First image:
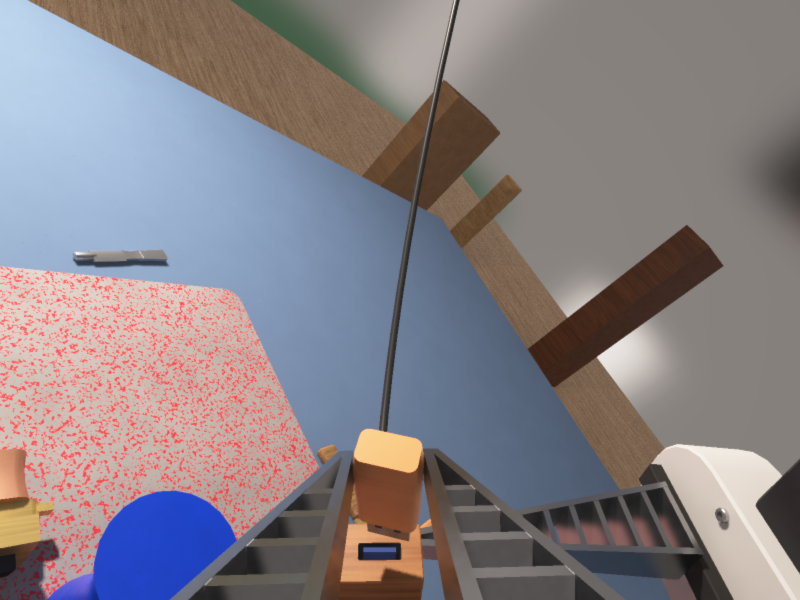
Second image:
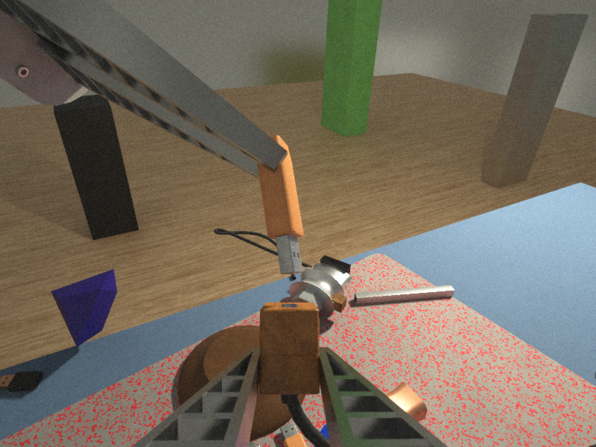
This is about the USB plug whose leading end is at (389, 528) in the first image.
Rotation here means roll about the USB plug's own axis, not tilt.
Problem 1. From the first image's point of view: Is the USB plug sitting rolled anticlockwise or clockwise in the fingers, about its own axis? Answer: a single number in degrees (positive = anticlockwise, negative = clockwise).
-15
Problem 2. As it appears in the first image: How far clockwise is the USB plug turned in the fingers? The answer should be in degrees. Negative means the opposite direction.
15
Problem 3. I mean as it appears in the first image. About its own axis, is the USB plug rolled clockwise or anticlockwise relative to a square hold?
clockwise
